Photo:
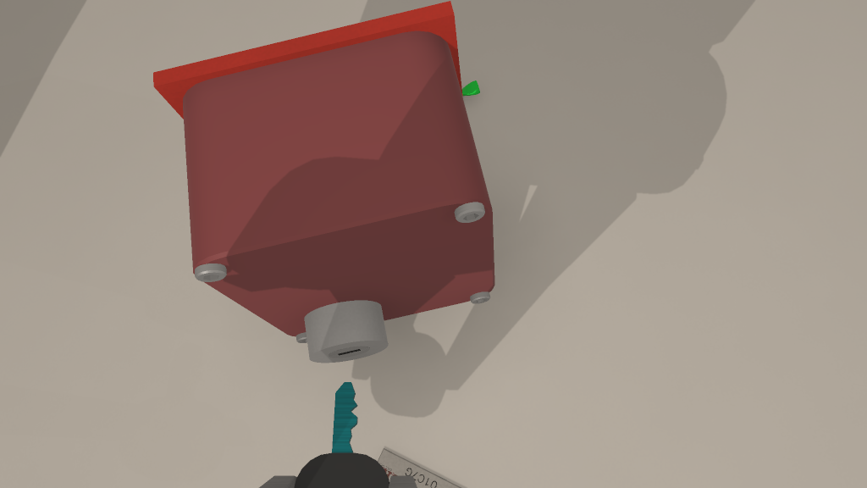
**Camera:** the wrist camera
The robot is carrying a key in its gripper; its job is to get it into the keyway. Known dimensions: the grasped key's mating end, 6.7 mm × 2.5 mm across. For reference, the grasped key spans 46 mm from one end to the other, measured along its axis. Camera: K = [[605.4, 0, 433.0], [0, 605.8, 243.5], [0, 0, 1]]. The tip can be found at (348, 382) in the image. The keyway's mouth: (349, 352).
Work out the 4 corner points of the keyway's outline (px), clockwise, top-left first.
(337, 353), (359, 348), (361, 350), (339, 355)
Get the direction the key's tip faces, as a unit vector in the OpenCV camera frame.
[0.00, -0.92, 0.39]
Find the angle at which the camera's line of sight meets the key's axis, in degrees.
80°
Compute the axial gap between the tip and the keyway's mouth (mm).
9.7 mm
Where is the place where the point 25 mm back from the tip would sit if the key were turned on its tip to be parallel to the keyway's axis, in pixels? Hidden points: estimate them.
(361, 471)
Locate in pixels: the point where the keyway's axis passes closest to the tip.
(354, 383)
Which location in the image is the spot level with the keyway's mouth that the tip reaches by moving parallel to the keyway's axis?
(343, 351)
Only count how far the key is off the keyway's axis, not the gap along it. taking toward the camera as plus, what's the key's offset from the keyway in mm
+2.9 mm
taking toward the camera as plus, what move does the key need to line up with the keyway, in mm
-2.9 mm
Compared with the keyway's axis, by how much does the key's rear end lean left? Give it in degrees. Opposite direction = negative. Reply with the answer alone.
12
